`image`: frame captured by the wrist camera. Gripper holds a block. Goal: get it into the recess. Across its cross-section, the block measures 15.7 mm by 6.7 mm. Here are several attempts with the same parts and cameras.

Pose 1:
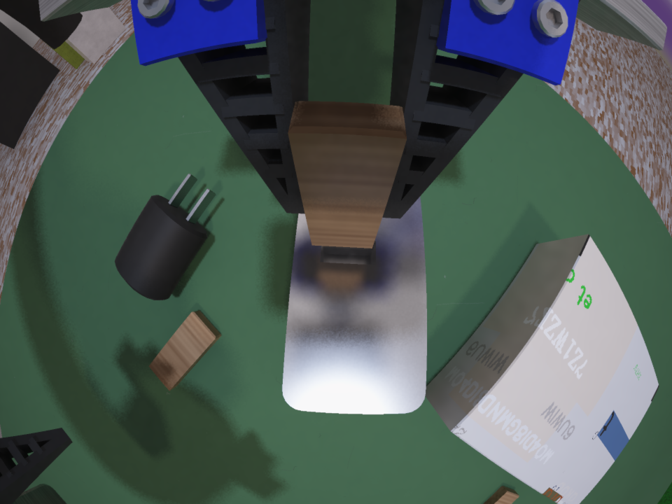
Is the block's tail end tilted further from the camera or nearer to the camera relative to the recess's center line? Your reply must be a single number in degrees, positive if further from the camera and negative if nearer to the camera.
0

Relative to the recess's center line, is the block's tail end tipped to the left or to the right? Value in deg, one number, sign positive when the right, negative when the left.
0

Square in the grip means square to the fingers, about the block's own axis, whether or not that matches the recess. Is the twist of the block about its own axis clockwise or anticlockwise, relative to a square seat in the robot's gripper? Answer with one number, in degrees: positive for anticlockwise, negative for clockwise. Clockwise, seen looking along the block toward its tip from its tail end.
0

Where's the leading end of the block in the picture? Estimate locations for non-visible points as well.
[342, 236]

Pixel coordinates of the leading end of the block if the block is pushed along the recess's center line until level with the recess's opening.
[341, 251]

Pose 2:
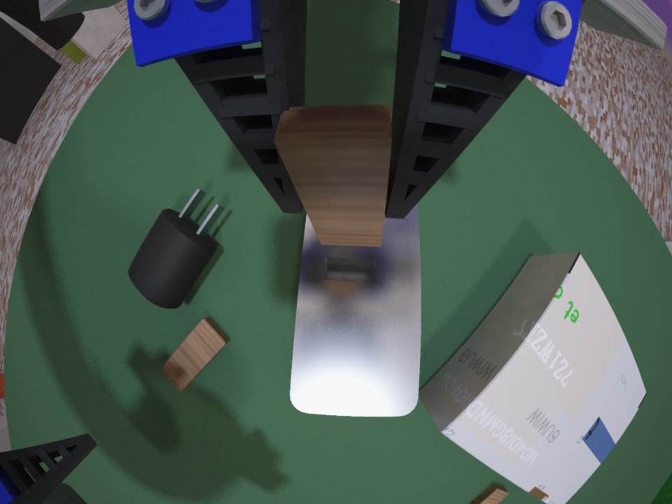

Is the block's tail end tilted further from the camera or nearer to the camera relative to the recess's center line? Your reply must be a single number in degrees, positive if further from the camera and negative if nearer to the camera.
-1

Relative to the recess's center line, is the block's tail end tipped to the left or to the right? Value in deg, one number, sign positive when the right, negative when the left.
-6

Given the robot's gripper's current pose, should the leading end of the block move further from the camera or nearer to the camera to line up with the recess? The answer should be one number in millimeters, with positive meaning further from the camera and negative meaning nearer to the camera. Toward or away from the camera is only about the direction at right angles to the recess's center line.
-3.9

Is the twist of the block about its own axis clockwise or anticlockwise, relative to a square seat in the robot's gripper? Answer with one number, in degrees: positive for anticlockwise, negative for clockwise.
-1

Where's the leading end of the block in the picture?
[351, 234]

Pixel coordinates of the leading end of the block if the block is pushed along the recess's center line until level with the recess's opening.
[348, 258]

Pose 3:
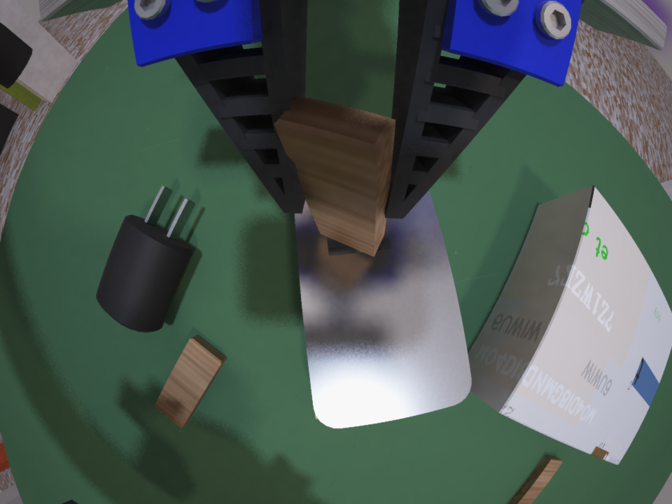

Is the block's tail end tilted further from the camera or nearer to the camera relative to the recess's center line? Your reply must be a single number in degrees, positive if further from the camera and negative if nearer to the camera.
-2

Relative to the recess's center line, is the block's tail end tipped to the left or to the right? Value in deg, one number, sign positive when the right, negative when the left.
-6

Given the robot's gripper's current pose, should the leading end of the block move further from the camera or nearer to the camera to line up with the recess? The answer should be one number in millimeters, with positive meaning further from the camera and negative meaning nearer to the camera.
-0.4

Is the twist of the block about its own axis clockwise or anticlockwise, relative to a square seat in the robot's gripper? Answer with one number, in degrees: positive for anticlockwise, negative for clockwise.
-24

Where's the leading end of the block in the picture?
[352, 235]

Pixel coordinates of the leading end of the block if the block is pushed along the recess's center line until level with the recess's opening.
[351, 236]

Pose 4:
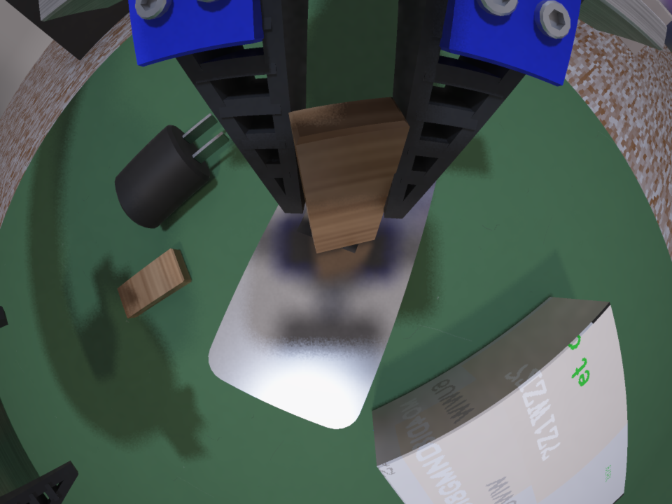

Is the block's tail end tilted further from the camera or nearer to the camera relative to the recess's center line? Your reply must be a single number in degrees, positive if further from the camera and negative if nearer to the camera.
1

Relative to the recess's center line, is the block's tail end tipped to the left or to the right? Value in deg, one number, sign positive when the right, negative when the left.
-1

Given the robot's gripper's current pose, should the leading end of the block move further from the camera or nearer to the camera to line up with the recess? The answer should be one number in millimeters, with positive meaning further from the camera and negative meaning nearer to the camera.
1.9

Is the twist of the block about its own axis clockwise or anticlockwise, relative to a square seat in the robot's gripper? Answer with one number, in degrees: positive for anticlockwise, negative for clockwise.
17

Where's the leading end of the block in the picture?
[342, 236]

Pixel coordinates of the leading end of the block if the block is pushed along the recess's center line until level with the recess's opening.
[342, 236]

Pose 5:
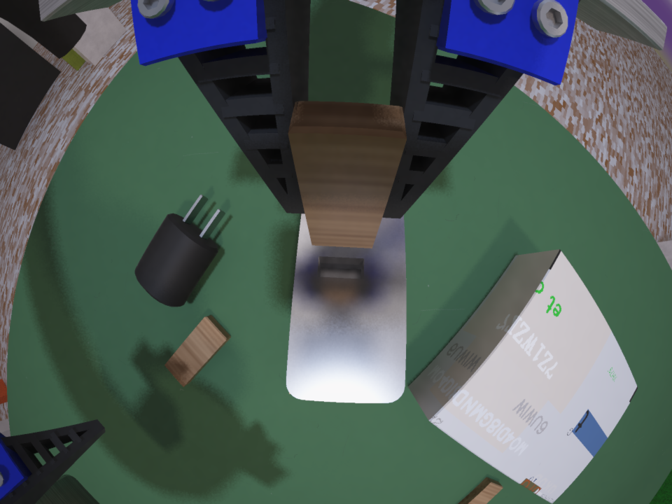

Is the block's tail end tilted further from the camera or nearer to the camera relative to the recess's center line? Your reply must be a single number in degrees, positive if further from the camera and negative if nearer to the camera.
0

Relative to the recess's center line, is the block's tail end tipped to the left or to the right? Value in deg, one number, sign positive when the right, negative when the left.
0

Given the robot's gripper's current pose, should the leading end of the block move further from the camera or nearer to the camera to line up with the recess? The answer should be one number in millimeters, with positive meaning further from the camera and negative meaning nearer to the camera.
0.0

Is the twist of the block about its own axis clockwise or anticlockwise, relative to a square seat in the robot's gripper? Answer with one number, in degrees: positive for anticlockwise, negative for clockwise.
0

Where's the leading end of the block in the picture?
[342, 236]

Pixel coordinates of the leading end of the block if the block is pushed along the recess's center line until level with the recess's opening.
[341, 267]

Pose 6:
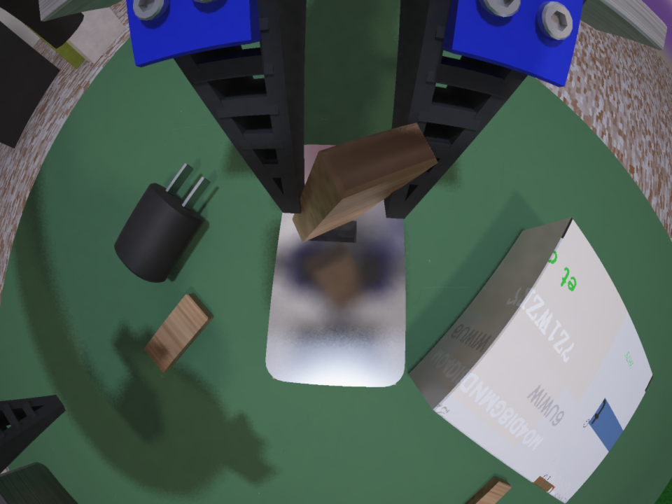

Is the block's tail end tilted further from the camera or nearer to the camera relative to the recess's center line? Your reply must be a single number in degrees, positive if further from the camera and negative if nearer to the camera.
-16

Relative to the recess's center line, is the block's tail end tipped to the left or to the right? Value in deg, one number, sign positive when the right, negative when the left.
12

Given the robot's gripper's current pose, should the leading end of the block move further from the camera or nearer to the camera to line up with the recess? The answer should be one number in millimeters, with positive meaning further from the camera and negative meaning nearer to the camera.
3.7

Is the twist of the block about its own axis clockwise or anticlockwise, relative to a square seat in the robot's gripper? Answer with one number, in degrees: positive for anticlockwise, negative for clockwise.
29

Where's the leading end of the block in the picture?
[323, 219]

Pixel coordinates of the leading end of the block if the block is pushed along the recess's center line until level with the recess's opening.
[325, 241]

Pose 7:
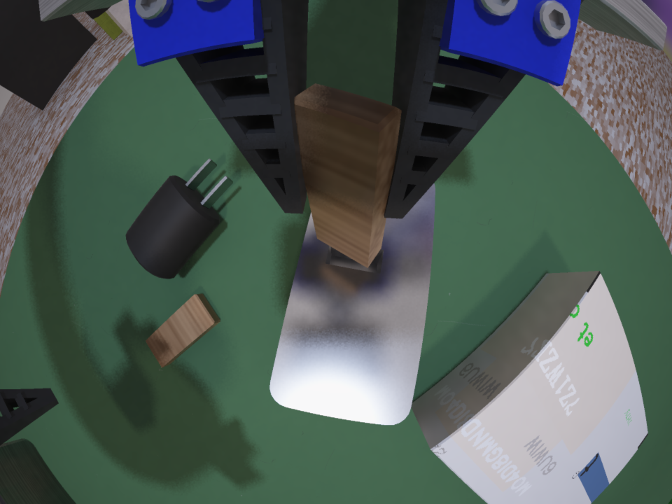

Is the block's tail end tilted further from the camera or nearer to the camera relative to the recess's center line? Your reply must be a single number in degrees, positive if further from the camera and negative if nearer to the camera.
8

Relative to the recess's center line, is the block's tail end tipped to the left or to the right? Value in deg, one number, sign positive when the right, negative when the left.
-4

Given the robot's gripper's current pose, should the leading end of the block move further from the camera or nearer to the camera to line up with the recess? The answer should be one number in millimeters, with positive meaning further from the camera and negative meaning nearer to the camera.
1.2

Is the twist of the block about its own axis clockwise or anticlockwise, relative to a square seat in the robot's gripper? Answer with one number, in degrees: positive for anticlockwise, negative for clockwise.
-32

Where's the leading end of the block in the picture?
[348, 244]

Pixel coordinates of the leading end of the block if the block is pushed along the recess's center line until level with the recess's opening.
[347, 259]

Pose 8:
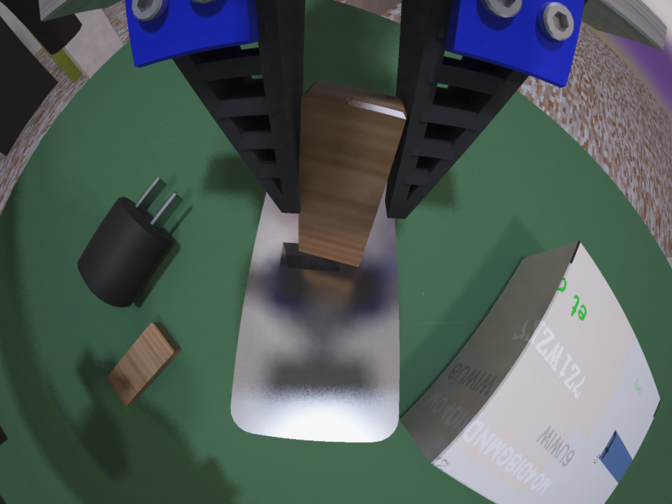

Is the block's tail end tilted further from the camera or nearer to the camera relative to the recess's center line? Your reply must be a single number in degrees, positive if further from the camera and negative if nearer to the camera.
7

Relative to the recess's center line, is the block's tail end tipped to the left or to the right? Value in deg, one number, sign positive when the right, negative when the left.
3

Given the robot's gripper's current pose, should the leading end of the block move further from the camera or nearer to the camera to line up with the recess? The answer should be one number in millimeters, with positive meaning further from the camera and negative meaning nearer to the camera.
0.5

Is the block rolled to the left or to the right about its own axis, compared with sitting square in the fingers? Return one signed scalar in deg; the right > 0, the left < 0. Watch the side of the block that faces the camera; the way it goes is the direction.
-11

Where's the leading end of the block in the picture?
[331, 250]

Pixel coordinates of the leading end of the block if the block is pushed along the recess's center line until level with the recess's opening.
[330, 258]
